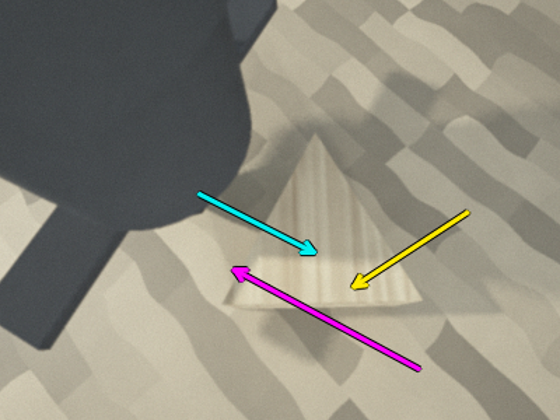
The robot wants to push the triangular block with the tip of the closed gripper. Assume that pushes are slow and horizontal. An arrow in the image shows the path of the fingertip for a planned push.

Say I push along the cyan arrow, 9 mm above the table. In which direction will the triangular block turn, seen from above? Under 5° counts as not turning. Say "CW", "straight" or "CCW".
straight

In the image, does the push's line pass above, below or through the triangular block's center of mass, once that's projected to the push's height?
Through it

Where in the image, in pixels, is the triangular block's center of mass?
(317, 249)

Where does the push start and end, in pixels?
From (199, 194) to (313, 252)
